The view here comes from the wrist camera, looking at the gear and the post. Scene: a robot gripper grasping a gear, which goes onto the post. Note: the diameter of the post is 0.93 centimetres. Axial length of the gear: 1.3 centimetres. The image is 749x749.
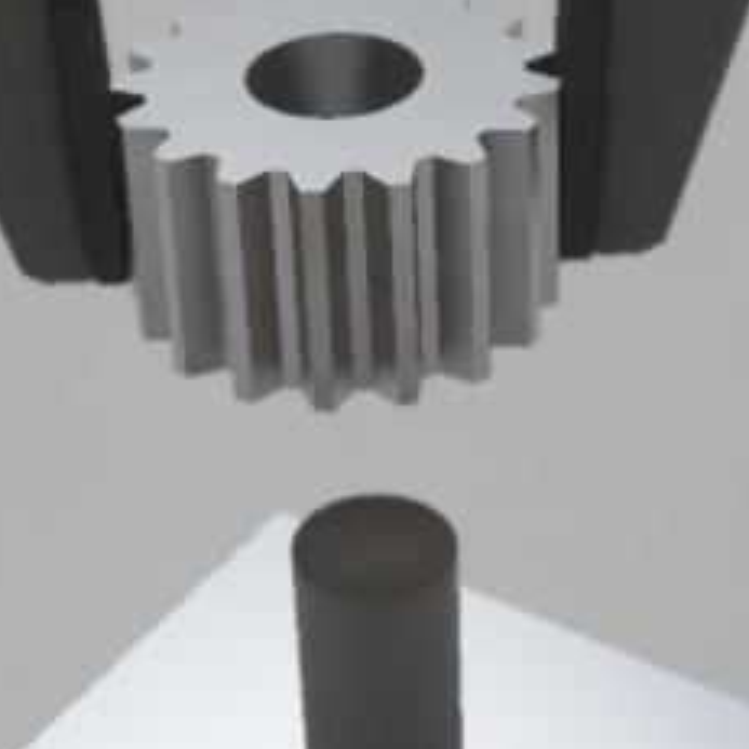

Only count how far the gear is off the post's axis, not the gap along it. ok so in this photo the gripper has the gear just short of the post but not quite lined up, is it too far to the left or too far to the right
too far to the left
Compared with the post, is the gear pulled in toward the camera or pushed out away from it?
Pushed out
